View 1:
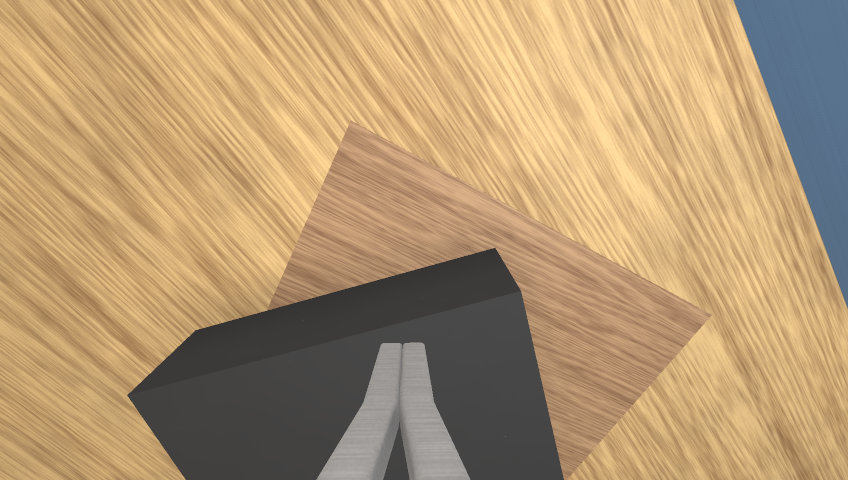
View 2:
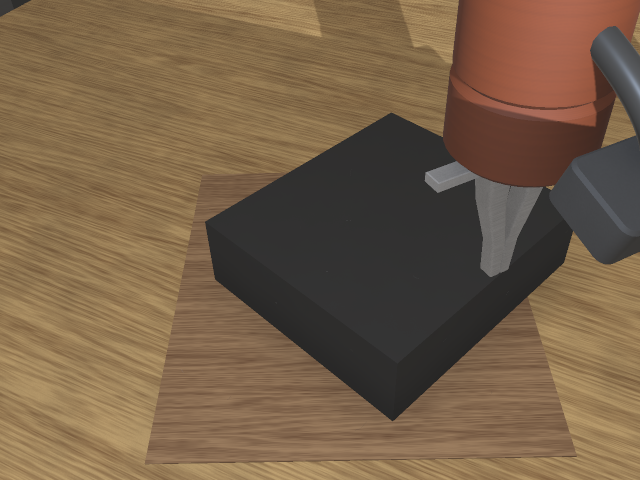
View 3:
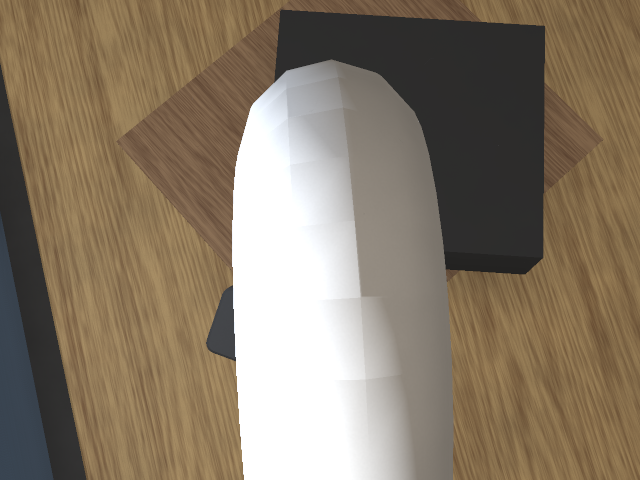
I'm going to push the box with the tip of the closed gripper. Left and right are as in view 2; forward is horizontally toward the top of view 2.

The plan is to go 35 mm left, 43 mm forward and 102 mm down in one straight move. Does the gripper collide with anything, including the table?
Yes
